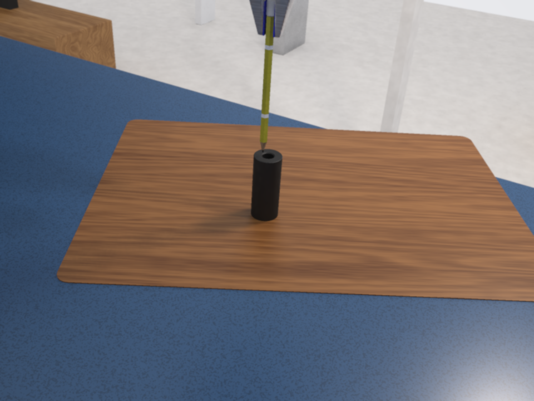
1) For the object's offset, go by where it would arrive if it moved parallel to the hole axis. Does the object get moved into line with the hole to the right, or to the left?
right
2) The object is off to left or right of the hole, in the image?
Left
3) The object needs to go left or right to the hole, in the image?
Right
